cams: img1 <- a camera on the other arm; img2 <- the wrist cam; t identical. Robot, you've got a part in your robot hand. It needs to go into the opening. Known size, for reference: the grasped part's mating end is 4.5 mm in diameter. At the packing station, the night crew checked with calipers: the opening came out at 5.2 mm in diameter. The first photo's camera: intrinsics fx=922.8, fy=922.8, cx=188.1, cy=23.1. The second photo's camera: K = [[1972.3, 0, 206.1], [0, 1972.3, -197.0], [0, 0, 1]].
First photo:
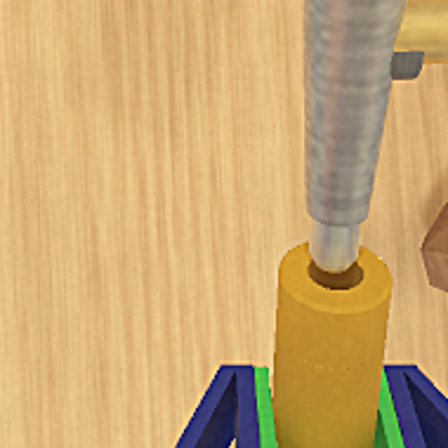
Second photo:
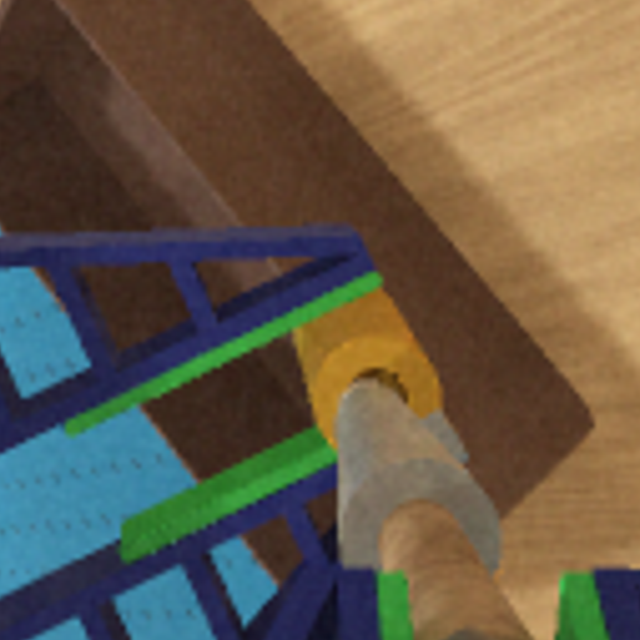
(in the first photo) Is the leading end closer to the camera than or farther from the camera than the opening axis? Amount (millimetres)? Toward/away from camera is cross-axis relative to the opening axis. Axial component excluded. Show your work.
The first photo: leading end at (332, 260), opening at (335, 271)
The second photo: leading end at (365, 404), opening at (377, 400)
Let g be the gap along the axis, d the offset away from the first photo's camera, and s the offset to the right in the first photo
s ≈ -0.3 mm
In the first photo it looks 0.9 mm out along the axis: 0.78 g + 0.62 d = 0.9
In the second photo it looks -1.0 mm across the axis (right is positive): 0.99 d - 0.16 s = -1.0
Solving: g = 2.0 mm, d = -1.1 mm
=> 1.1 mm closer
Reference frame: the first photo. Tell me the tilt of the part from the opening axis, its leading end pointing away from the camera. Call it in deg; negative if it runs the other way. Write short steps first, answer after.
If it were straight, the part would be seen about 52° from end-on
It's seen about 52° from end-on
Its tail end leans 52 - 52 = 0°
=> 0
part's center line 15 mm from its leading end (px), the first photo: (344, 118)
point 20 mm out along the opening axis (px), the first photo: (351, 81)
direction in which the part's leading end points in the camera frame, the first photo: [0.00, 0.91, 0.41]
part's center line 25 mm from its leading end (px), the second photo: (396, 482)
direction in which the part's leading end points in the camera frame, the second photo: [0.00, 0.09, 1.00]
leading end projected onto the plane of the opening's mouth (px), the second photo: (363, 399)
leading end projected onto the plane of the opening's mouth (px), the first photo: (331, 278)
